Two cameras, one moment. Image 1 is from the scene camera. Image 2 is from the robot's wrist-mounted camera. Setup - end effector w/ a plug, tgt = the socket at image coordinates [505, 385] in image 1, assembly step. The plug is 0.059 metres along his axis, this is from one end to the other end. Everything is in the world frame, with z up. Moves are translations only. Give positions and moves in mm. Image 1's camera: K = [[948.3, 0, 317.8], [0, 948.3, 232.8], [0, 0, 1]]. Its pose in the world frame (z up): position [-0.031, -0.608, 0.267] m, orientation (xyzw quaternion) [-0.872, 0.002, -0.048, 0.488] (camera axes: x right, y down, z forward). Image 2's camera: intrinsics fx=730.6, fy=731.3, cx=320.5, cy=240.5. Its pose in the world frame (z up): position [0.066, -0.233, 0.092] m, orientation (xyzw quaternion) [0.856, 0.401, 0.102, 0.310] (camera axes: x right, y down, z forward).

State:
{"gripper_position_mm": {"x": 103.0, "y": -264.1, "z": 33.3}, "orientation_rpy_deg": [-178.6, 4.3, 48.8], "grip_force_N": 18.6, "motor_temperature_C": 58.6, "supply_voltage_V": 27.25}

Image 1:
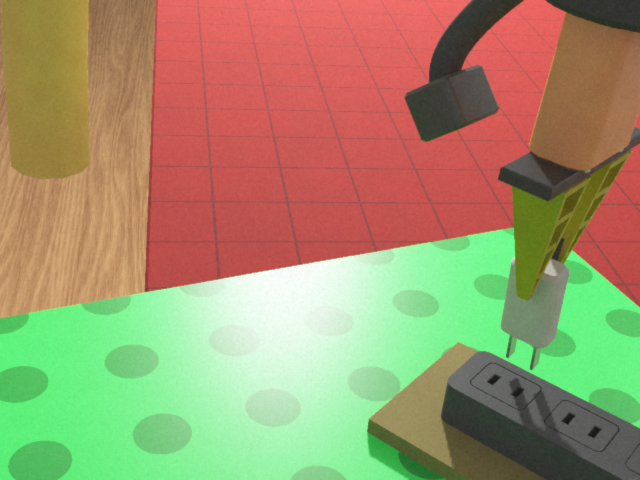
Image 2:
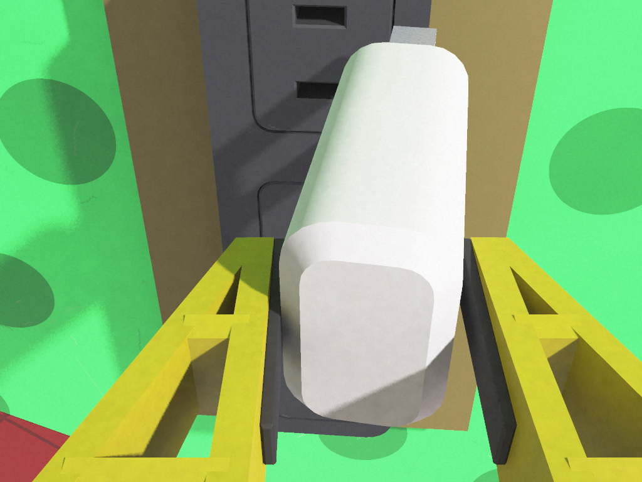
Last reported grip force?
18.6 N
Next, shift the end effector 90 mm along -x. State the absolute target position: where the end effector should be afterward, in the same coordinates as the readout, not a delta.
{"x": 13.0, "y": -264.1, "z": 33.3}
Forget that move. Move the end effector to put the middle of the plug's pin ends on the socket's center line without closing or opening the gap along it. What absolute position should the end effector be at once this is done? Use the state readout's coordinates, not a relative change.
{"x": 93.8, "y": -275.3, "z": 33.3}
